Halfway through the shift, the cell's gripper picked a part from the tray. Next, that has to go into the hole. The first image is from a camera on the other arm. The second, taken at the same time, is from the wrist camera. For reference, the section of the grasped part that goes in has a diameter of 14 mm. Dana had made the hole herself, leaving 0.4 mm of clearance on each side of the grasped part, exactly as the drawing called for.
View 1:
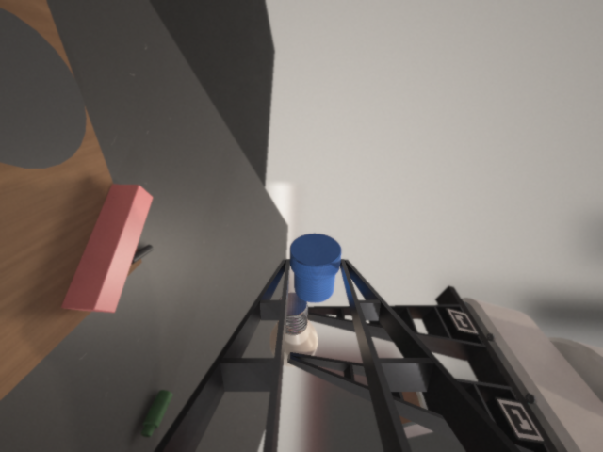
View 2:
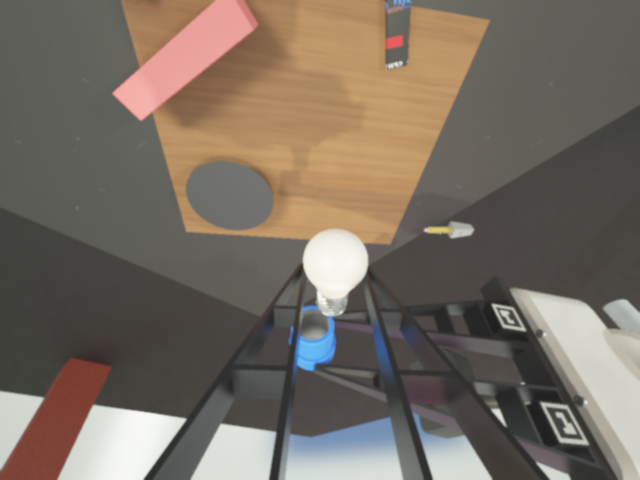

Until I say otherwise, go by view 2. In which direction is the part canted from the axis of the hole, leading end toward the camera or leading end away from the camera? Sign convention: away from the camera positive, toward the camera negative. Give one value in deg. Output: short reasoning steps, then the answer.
If it were straight, the part would be seen about 33° from end-on
It's seen about 33° from end-on
Its tail end leans 33 - 33 = 0°
Answer: 0

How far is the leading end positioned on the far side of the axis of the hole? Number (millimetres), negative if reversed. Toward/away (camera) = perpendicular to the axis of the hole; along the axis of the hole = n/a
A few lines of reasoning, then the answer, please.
View 2: leading end at (331, 303), hole at (312, 323)
View 1: leading end at (292, 303), hole at (313, 287)
Let g be the gap along the axis, d the offset away from view 2's camera, and s the offset to the right in view 2
s ≈ 7.9 mm
In view 2 it looks 8.9 mm out along the axis: 0.48 g + 0.87 d - 0.06 s = 8.9
In view 1 it looks 7.5 mm out along the axis: 0.66 g + 0.07 d + 0.74 s = 7.5
Solving: g = 1.4 mm, d = 10.0 mm
Answer: 10.0
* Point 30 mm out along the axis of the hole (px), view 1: (312, 325)
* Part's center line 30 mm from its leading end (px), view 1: (293, 341)
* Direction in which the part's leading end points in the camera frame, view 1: [0.00, -0.82, -0.57]
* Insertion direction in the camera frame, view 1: [0.00, -0.82, -0.57]
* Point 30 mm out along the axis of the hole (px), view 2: (312, 281)
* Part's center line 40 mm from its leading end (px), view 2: (337, 240)
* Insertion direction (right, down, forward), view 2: [-0.02, 0.72, 0.70]
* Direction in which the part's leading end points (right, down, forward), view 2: [-0.02, 0.72, 0.69]
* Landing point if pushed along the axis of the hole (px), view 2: (331, 304)
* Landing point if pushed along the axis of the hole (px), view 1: (292, 301)
